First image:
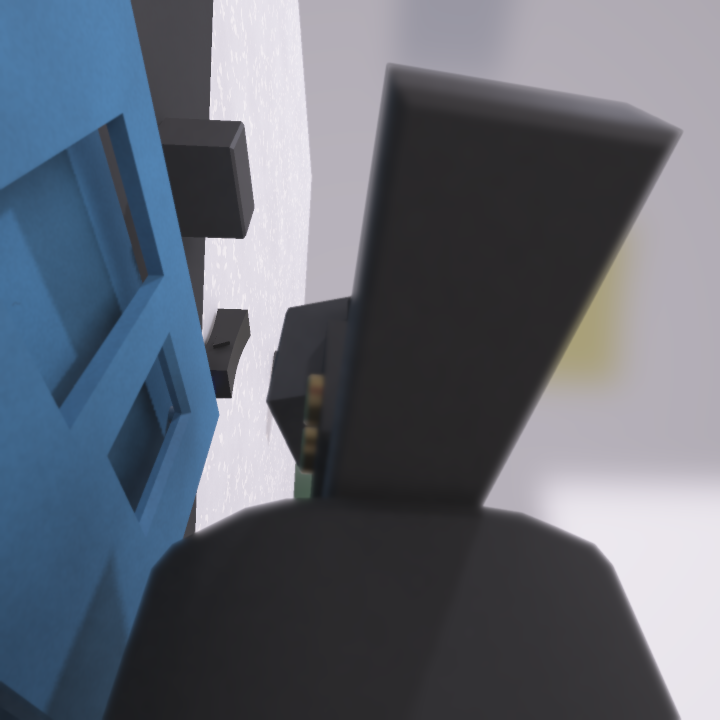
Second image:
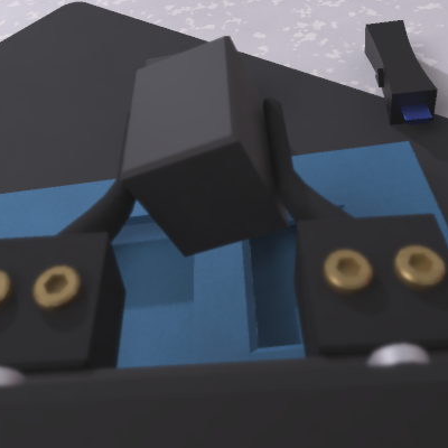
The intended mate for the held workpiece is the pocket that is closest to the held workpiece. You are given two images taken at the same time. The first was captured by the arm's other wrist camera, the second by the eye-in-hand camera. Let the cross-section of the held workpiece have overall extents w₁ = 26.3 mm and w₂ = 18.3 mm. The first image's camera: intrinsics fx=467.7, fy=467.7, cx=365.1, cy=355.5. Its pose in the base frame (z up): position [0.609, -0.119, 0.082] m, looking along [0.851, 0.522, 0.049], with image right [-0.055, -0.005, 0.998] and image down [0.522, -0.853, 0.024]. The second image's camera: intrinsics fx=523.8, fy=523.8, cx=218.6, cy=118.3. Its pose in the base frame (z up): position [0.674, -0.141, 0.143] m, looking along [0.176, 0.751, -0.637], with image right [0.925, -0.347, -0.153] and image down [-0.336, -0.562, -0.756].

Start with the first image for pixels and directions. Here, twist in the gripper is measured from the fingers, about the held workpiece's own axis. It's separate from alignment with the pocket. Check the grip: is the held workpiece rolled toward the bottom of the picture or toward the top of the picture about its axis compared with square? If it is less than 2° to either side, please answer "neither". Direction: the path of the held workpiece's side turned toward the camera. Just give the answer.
neither
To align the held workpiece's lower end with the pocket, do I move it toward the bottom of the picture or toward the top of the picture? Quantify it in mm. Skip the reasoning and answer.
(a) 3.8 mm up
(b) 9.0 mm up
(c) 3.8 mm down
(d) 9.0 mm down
d
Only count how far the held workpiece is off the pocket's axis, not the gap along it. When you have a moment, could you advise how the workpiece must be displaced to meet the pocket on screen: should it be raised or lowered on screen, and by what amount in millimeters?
Lowered, 9.0 mm
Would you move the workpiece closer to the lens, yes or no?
No
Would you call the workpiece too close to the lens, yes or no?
Yes
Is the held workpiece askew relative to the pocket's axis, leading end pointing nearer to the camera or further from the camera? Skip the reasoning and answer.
further
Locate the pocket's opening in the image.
[158, 429]
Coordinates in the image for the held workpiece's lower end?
[290, 385]
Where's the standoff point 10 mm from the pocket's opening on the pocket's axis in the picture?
[208, 430]
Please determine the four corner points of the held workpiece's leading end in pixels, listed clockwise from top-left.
[285, 313], [308, 374], [296, 464], [265, 401]
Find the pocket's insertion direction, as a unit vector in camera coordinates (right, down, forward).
[-1.00, -0.02, -0.05]
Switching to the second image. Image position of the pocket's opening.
[302, 271]
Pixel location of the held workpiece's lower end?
[233, 184]
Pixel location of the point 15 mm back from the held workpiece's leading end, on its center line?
[198, 129]
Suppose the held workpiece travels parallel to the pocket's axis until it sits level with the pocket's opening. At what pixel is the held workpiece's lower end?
[249, 269]
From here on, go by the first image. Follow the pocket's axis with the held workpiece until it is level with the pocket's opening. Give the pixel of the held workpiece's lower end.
[148, 382]
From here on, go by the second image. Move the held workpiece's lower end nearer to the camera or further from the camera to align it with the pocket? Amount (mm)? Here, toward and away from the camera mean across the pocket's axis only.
2.1 mm nearer
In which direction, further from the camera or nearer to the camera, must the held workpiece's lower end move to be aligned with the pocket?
nearer
